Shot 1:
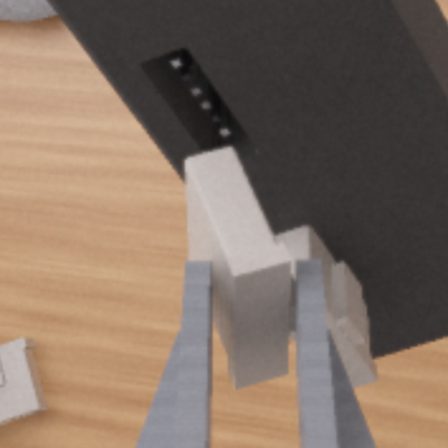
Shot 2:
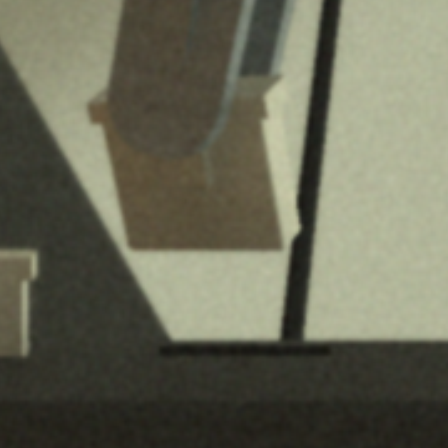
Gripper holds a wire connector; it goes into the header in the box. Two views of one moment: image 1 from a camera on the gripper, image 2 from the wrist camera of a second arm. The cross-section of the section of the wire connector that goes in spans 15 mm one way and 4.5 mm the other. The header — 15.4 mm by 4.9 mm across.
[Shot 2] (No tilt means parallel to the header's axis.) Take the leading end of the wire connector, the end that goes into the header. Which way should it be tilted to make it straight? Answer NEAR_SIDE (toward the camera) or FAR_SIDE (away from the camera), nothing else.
NEAR_SIDE
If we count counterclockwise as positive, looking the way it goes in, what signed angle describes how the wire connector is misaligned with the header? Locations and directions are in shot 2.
-26°
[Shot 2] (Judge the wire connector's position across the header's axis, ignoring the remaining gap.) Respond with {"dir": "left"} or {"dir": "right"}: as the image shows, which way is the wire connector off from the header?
{"dir": "left"}
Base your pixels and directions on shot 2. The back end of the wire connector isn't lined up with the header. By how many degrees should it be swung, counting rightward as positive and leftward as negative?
+10°
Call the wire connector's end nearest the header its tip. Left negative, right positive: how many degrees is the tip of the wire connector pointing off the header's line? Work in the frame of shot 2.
10°
